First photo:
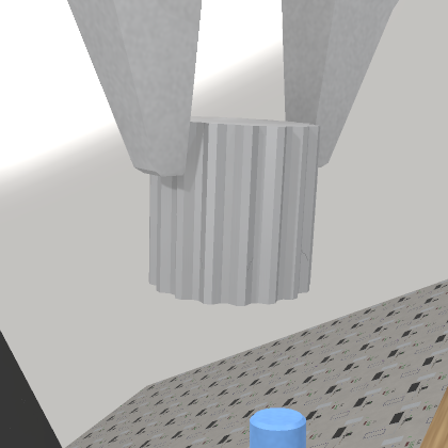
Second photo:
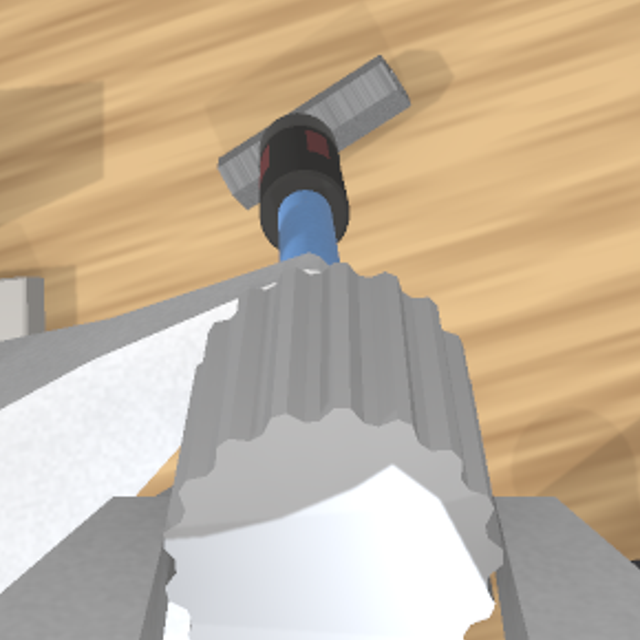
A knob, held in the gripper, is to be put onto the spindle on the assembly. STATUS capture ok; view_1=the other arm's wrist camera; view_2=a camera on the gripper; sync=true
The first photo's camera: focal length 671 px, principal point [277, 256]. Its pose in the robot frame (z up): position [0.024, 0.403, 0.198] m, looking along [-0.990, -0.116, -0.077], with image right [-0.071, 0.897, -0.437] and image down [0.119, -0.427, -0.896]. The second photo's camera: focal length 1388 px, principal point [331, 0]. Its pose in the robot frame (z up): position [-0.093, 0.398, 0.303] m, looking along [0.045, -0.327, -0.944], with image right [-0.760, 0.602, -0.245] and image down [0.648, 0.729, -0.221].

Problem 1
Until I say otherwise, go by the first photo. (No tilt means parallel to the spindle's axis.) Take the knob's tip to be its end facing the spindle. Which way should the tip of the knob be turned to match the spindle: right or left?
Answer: Right

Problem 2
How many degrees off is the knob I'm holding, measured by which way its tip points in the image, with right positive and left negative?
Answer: -3°

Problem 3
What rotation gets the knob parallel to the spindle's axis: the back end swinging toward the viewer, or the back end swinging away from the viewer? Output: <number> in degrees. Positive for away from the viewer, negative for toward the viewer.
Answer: 7

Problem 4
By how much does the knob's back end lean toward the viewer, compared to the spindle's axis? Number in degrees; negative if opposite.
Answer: 7

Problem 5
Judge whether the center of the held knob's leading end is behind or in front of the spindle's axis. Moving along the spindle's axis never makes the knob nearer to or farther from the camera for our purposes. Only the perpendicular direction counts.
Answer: behind
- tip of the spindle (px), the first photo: [278, 416]
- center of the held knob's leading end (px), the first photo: [230, 281]
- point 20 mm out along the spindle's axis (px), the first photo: [279, 266]
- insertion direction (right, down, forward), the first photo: [-0.01, 0.99, 0.12]
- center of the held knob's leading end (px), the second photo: [332, 390]
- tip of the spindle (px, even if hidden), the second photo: [325, 411]
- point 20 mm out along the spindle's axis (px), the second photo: [336, 517]
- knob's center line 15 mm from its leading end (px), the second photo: [332, 499]
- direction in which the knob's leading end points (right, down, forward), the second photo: [0.00, -0.24, 0.97]
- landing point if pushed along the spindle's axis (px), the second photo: [323, 316]
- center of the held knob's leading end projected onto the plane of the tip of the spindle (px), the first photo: [230, 399]

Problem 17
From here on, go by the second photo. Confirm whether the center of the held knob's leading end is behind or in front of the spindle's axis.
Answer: in front

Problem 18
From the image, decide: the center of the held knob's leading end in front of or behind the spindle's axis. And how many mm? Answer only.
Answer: 9.3 mm in front
